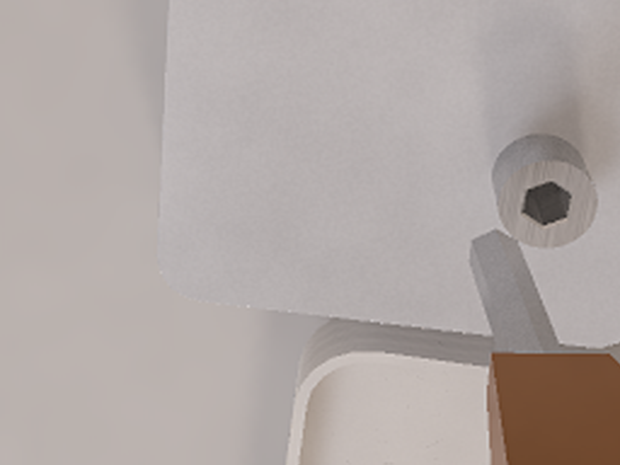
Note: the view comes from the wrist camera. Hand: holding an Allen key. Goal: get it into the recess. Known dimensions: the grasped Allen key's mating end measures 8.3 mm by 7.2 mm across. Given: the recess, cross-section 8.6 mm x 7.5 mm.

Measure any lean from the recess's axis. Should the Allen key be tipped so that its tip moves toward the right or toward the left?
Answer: Its tip should move toward the right.

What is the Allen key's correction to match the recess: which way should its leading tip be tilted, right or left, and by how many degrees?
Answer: Right, 5 degrees

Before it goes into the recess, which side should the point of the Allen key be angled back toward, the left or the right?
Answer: It should be angled back toward the right.

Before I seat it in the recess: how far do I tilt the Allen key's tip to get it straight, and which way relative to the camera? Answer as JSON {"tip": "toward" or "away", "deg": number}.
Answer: {"tip": "away", "deg": 8}

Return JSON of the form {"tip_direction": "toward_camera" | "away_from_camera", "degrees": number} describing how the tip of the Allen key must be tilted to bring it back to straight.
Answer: {"tip_direction": "away_from_camera", "degrees": 8}

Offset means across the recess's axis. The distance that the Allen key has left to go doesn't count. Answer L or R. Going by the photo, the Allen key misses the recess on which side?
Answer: L

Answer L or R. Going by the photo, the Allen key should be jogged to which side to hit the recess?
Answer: R
